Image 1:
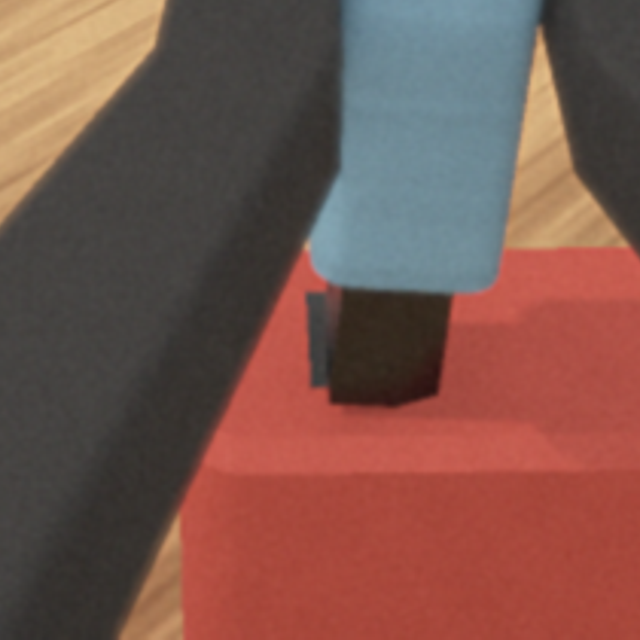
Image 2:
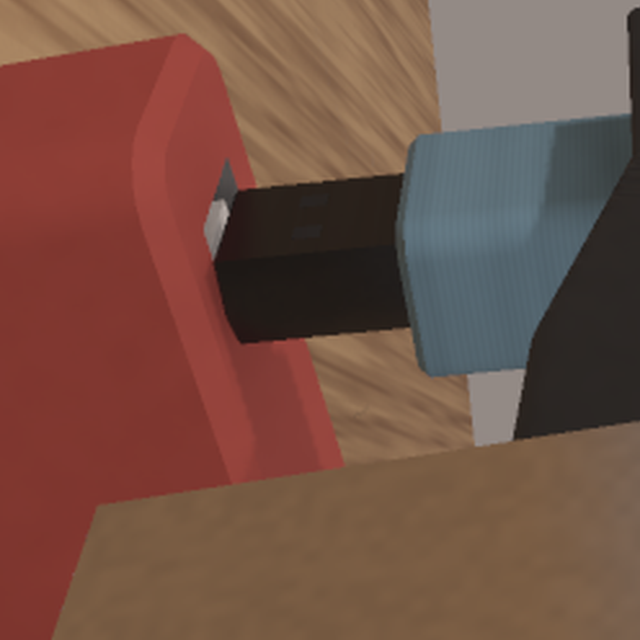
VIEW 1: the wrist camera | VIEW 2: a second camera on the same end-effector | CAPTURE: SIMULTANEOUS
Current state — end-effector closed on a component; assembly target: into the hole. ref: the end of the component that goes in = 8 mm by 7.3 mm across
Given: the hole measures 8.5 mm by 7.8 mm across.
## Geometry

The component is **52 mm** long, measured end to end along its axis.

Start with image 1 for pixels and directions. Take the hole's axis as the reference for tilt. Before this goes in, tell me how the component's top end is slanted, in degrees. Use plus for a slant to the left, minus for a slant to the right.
-4°

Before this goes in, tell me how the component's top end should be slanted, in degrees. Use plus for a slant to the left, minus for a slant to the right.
+4°

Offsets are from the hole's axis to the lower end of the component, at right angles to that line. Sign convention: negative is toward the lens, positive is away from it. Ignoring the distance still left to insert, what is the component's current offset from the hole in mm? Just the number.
-2

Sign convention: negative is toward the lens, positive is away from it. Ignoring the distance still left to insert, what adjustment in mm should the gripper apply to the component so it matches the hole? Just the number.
2

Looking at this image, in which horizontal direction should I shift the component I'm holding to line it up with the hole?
To the left.
